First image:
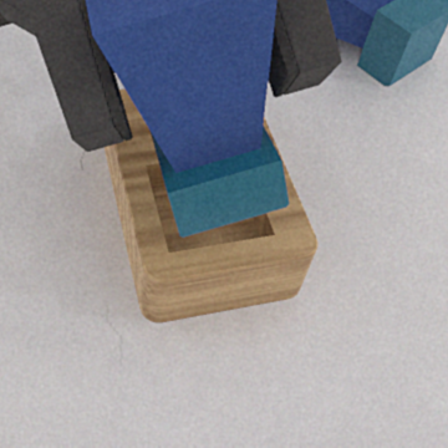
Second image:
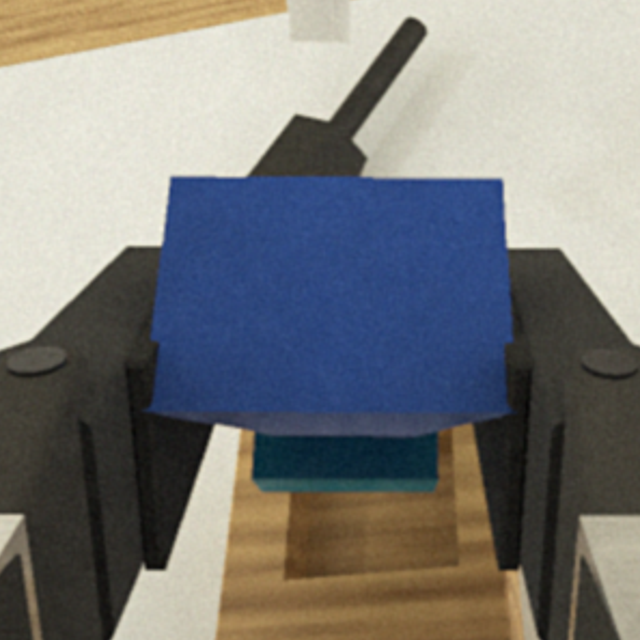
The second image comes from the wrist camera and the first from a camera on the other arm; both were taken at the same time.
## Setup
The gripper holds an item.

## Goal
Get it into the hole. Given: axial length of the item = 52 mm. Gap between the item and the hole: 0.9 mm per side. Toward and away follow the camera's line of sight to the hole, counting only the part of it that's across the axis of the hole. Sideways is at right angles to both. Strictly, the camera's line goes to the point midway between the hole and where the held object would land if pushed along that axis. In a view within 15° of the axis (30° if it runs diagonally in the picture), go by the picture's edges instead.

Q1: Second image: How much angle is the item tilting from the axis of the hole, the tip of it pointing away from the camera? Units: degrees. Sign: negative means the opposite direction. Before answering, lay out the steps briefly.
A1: If it were straight, the item would be seen about 33° from end-on
It's seen about 13° from end-on
Its tail end leans 33 - 13 = 20° toward the camera, so its tip points away from the camera
=> 20
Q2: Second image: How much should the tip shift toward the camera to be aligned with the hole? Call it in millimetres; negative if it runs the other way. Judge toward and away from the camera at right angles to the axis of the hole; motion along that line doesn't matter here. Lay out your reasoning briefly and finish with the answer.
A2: The second image: tip at [350, 408], hole at [370, 487]
The first image: tip at [222, 189], hole at [208, 198]
Let g be the gap along the axis, d the offset away from the second image's camera, and s the offset to the right in the second image
s ≈ 2.9 mm
In the second image it looks 11.3 mm out along the axis: 0.47 g + 0.88 d - 0.02 s = 11.3
In the first image it looks 2.8 mm out along the axis: 0.59 g - 0.51 d - 0.63 s = 2.8
Solving: g = 13.0 mm, d = 6.0 mm
=> 6.0
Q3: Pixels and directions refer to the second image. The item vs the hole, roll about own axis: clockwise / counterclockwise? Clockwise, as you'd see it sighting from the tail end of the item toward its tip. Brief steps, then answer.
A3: Across its tip, its midline runs from [272, 408] to [427, 409]
Matched to the hole, that would run from [272, 411] to [427, 406]
So it's rolled about 2° clockwise
=> Clockwise
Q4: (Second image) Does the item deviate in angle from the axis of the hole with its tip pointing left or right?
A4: Left
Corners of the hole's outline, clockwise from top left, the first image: [145, 165], [242, 151], [275, 235], [168, 252]
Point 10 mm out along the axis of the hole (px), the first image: [212, 174]
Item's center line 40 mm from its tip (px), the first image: [186, 39]
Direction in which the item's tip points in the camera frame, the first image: [0.23, 0.81, 0.55]
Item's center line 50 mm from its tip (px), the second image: [334, 295]
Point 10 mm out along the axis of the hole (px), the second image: [354, 459]
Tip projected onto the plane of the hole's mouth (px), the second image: [370, 448]
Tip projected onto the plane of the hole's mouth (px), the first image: [215, 220]
